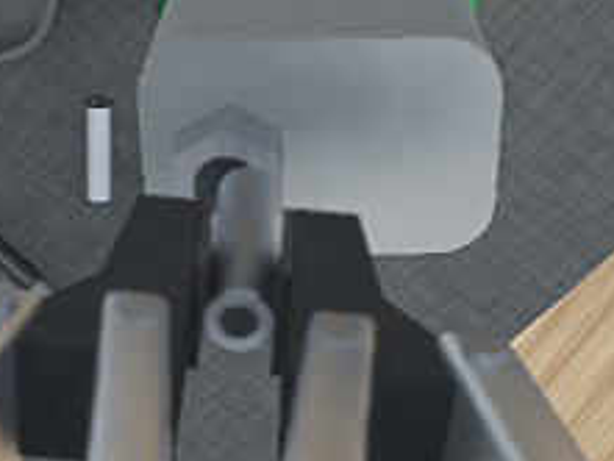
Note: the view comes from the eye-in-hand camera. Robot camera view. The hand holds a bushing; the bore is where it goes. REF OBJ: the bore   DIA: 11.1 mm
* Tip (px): (249, 193)
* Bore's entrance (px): (226, 186)
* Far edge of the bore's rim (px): (223, 215)
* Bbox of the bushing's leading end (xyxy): [218, 167, 279, 220]
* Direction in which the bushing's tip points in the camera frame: [0.06, -0.40, 0.91]
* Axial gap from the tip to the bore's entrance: 11 mm
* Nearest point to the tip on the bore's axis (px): (222, 220)
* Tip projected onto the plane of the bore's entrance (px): (252, 160)
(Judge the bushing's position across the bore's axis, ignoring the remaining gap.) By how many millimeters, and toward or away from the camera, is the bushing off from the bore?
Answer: 5 mm toward the camera.
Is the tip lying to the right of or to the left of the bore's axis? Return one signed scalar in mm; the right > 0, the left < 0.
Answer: +4
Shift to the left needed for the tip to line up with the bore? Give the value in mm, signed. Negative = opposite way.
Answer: +4
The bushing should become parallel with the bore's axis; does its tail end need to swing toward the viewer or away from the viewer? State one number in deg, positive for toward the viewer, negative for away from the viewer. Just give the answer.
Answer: 0
